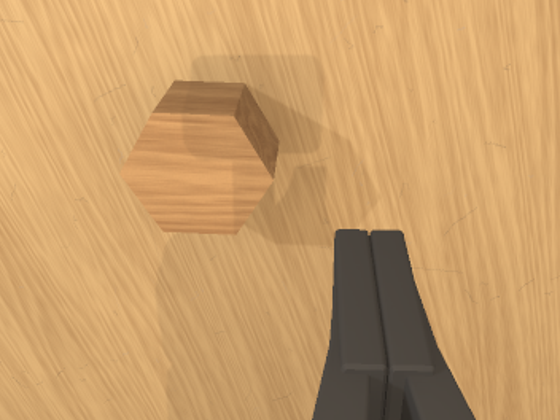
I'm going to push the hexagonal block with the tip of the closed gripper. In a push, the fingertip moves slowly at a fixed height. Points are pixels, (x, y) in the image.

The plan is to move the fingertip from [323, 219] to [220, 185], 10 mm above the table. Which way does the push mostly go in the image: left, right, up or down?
left

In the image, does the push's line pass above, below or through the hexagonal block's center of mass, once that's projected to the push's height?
Below it

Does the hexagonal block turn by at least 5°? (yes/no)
yes
